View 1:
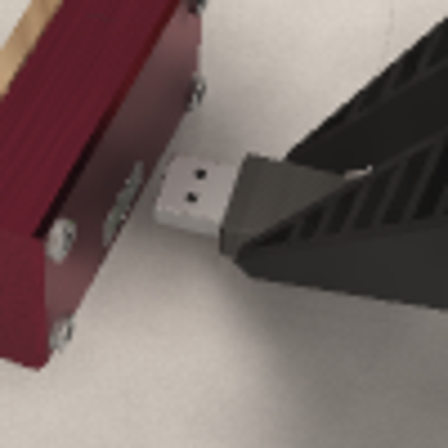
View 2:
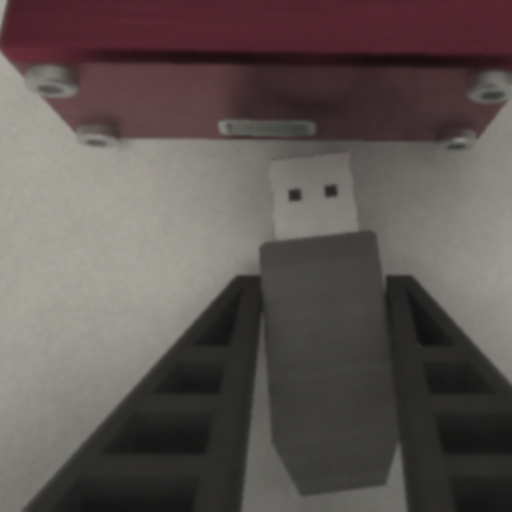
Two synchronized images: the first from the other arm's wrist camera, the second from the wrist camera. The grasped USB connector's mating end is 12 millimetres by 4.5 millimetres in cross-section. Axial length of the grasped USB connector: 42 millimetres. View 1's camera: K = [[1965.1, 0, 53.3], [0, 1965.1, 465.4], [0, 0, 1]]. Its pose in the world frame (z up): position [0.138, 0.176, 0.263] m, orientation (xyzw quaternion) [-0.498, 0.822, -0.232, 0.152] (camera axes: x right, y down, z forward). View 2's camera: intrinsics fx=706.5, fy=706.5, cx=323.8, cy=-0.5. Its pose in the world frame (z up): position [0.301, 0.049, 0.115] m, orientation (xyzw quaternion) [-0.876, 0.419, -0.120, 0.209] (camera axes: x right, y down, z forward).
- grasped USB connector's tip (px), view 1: (162,186)
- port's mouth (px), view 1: (122,203)
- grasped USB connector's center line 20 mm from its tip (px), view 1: (278,214)
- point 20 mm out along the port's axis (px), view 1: (234,241)
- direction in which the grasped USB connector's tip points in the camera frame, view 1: [-0.95, -0.26, 0.17]
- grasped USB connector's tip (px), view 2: (309,158)
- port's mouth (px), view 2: (267,128)
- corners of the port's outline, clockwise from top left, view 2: (224,122), (308,123), (308,133), (227,132)
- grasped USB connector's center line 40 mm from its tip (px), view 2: (341,469)
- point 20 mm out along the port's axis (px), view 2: (262,265)
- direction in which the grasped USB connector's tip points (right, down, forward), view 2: [-0.11, -0.88, 0.45]
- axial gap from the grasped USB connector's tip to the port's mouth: 5 mm
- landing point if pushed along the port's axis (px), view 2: (309,129)
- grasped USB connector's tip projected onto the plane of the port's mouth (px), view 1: (138,178)
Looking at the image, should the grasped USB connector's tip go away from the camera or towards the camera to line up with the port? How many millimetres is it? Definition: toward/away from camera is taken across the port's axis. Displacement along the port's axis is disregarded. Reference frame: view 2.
0 mm
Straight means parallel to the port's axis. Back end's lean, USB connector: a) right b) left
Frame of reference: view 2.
a
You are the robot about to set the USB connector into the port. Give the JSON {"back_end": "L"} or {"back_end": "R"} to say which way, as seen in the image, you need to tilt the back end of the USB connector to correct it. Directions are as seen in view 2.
{"back_end": "L"}
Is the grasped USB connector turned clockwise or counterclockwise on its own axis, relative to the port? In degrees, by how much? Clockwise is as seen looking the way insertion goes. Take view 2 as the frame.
counterclockwise, 2°
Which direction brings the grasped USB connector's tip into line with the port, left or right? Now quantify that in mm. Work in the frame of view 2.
left, 7 mm
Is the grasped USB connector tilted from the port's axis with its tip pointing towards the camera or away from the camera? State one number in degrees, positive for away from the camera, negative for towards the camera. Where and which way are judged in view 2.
0
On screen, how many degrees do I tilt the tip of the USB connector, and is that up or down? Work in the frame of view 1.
5°, up
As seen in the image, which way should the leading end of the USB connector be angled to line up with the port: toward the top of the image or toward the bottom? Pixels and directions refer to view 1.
top
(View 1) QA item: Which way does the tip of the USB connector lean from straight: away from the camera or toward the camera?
The tip leans 4° toward the camera.
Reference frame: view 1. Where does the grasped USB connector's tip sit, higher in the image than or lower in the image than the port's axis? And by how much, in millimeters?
higher, 5 mm
